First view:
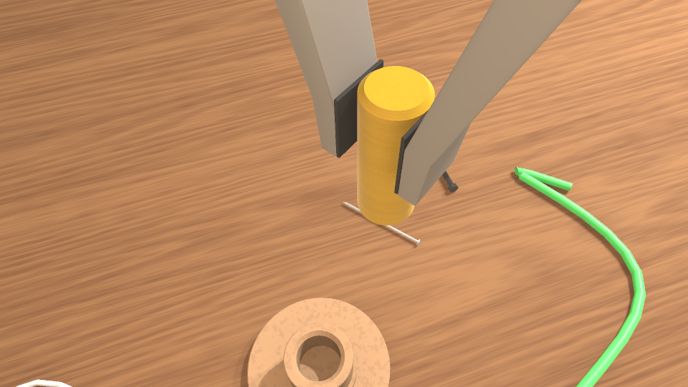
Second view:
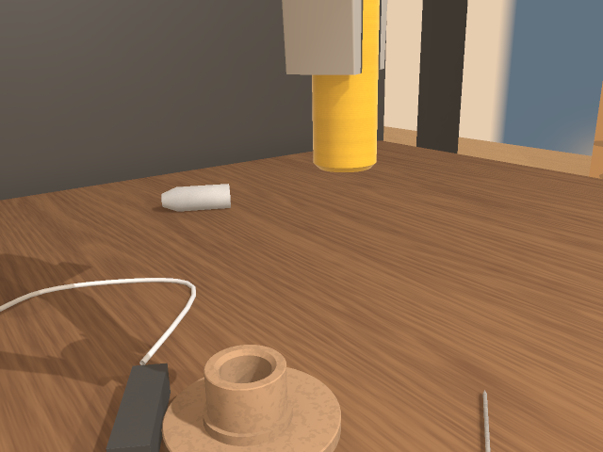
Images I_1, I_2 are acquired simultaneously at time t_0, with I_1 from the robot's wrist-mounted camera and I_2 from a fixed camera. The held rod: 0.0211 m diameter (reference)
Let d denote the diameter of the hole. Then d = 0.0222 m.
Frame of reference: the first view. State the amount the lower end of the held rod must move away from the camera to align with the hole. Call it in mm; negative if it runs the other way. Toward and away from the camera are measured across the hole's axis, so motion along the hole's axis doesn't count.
-31.3
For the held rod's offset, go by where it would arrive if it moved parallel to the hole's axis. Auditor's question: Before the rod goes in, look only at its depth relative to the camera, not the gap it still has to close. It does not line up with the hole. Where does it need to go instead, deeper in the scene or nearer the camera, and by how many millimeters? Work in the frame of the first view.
Nearer the camera, 31.3 mm
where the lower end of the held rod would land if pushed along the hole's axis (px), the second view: [343, 390]
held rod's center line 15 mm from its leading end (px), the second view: [344, 121]
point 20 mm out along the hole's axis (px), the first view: [315, 344]
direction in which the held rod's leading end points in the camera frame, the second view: [0.02, 0.95, 0.31]
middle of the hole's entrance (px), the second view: [245, 365]
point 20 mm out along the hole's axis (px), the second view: [242, 322]
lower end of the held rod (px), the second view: [344, 166]
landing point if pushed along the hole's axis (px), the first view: [376, 294]
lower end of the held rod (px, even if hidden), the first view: [385, 203]
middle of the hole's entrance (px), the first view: [318, 356]
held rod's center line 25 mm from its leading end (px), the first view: [389, 161]
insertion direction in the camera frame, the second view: [0.02, 0.95, 0.31]
